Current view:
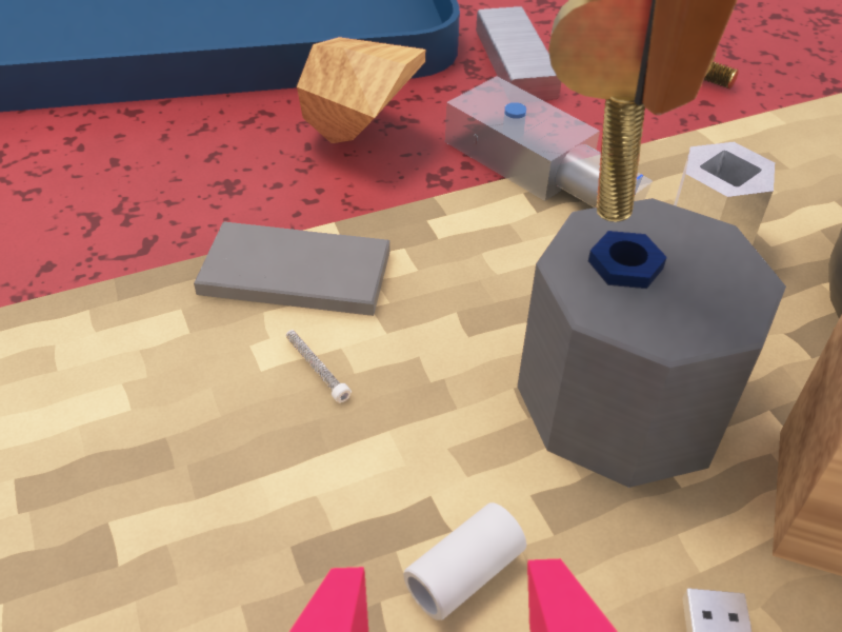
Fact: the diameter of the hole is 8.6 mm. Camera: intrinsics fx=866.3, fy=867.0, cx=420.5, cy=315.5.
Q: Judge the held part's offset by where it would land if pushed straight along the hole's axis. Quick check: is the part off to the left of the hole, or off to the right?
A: It's off to the left.

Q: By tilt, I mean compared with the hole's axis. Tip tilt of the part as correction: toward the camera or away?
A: As correction, the tip should be tilted 6° toward the camera.

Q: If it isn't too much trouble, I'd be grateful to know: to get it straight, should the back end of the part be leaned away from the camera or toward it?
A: Away

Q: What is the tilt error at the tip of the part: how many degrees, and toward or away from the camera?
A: 6° away from the camera

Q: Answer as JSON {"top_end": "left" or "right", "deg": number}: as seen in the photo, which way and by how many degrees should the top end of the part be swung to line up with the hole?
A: {"top_end": "right", "deg": 5}

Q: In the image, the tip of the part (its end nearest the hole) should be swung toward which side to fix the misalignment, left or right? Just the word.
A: left

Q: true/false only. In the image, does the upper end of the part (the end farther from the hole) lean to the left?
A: true

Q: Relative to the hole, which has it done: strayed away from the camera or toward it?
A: away

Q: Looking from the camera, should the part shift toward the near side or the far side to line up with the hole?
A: Near side

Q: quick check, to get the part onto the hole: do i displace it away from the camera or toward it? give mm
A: toward the camera, 3.7 mm
